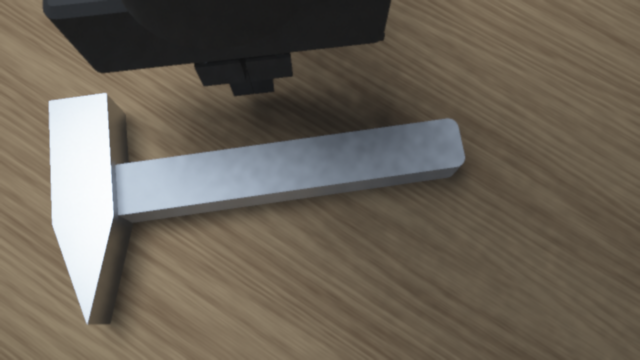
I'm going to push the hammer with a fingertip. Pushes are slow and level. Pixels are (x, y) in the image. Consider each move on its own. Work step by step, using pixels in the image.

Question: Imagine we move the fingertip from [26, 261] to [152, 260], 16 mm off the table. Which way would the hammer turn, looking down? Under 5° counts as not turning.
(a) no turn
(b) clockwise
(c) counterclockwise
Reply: Center of mass: [111, 187]
Looking along the push, its line passes 39 mm right of the center of mass.
Pushing on the right turns it counterclockwise.
Answer: c

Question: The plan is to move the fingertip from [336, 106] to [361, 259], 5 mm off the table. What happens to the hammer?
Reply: Center of mass: [111, 187]
Looking along the push, its line passes 125 mm left of the center of mass.
Pushing on the left turns it clockwise.
Answer: It slides, and turns clockwise by about 30° (seen from above).

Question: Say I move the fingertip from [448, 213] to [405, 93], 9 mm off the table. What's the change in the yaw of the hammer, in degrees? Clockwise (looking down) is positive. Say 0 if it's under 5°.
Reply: Center of mass: [111, 187]
Looking along the push, its line passes 168 mm right of the center of mass.
Pushing on the right turns it counterclockwise.
Answer: -19
